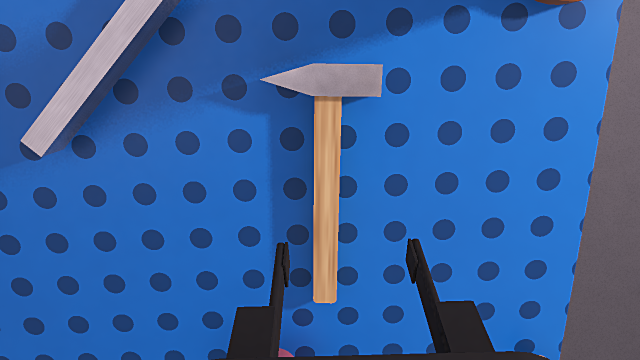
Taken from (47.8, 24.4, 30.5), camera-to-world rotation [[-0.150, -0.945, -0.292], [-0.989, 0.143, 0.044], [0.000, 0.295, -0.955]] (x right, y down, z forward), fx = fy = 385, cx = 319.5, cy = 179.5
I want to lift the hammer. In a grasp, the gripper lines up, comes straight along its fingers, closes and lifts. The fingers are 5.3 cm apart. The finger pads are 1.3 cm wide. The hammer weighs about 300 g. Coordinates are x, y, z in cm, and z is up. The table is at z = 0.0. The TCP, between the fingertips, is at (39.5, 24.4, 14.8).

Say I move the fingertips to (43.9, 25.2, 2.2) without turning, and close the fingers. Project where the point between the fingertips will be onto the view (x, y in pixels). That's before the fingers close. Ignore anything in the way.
(317, 117)

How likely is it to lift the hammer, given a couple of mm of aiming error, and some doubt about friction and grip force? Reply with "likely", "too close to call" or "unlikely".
unlikely

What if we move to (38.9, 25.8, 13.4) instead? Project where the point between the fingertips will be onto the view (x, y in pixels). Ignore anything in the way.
(318, 253)

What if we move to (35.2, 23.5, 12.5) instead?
(371, 299)

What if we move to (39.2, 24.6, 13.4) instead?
(342, 243)

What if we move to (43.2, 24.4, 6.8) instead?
(331, 138)
